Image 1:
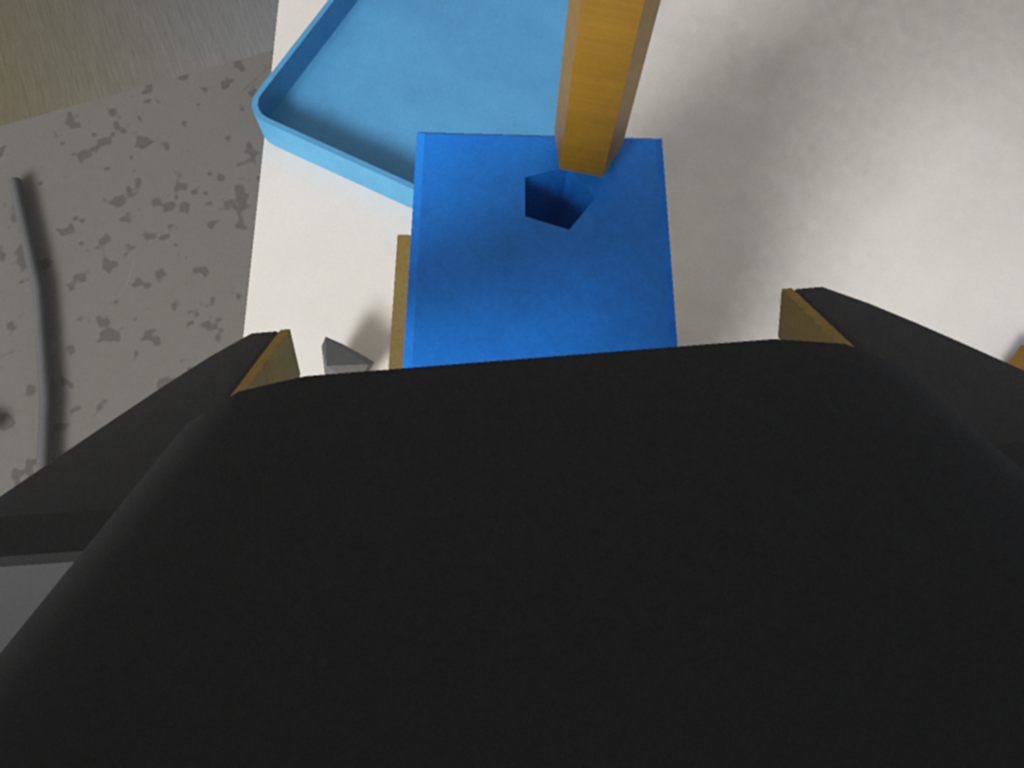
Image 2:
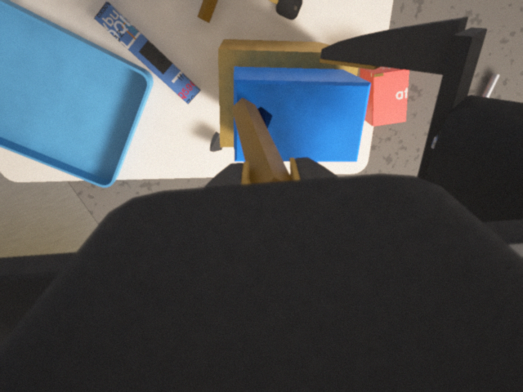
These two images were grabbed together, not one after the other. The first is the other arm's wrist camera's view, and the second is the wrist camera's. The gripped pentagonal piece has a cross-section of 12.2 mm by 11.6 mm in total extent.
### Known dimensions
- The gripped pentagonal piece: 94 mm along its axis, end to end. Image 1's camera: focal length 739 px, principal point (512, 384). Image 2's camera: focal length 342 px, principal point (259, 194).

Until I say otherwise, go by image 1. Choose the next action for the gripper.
Tilt the gripped pentagonal piece's back end 4° away from the camera, pivoting on its tip. Twist it 7° clockwise, as seen from its back end. Shift the gripped pentagonal piece 3.6 mm left and 9.7 mm towards the camera. Then slide it straight in.
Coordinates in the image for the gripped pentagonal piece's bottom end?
(586, 147)
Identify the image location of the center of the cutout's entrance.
(556, 197)
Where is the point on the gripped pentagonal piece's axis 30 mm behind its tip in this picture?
(610, 18)
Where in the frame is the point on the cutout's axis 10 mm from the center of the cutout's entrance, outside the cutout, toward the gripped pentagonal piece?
(562, 161)
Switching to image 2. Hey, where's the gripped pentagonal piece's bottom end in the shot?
(243, 109)
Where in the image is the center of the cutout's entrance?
(260, 119)
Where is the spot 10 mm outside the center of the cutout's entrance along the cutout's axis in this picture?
(261, 124)
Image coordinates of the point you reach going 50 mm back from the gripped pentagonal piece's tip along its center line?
(256, 143)
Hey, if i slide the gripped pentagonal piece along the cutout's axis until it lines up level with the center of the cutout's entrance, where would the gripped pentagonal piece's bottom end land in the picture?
(243, 109)
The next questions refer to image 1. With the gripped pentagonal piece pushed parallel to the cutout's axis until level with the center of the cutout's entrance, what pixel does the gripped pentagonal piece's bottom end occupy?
(584, 154)
